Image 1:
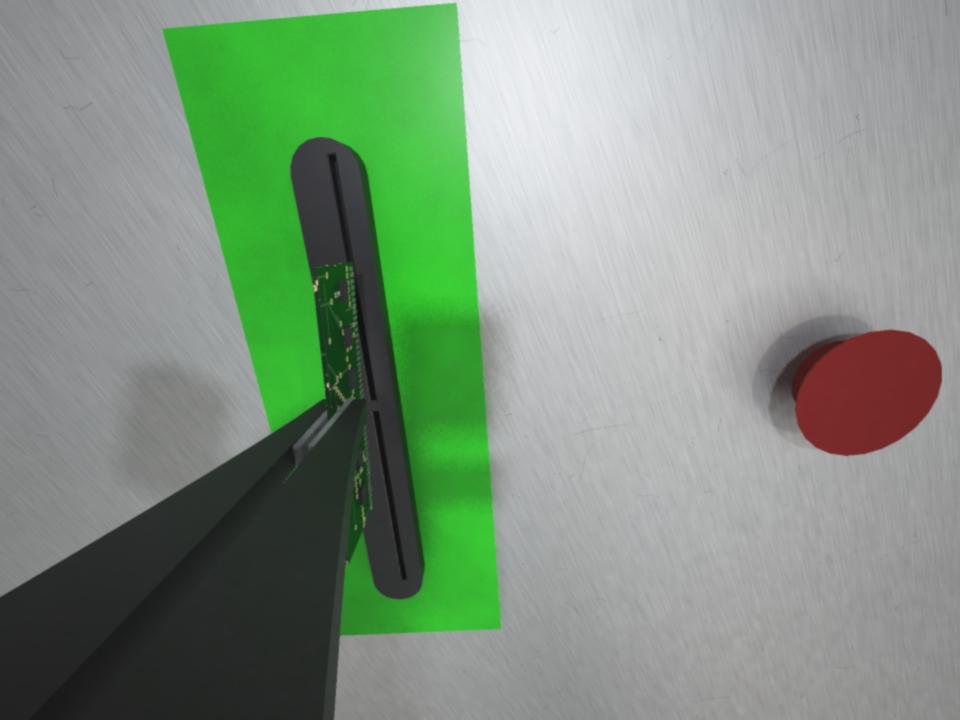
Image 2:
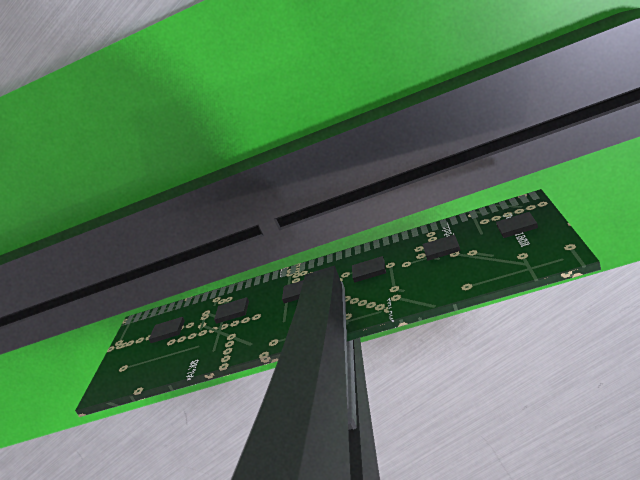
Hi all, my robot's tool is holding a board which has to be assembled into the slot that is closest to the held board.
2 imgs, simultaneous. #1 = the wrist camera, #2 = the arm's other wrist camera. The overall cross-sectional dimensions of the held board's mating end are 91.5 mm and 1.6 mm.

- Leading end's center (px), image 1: [361, 393]
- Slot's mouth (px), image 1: [354, 290]

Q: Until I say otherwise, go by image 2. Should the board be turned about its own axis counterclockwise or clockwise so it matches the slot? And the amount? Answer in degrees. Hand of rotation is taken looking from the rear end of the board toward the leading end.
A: Counterclockwise, 4 degrees

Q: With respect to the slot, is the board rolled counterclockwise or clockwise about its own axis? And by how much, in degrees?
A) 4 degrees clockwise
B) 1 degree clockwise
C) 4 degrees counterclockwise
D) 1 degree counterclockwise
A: A
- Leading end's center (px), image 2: [323, 259]
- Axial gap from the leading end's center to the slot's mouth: 21 mm
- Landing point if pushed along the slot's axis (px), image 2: [330, 217]
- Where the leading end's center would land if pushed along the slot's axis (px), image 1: [375, 372]
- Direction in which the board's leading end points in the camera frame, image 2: [0.02, -0.44, 0.90]
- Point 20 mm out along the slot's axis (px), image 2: [475, 192]
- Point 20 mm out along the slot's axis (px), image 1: [336, 301]
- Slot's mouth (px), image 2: [463, 157]
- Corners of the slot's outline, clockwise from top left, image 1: [328, 159], [335, 159], [375, 397], [369, 397]

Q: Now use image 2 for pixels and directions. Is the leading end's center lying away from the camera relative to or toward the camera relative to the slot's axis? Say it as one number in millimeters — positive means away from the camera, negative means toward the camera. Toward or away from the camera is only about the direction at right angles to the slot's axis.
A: +13

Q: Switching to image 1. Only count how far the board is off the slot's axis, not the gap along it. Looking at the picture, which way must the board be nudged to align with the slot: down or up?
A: Up

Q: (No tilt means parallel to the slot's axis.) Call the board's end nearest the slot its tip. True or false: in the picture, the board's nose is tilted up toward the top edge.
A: False
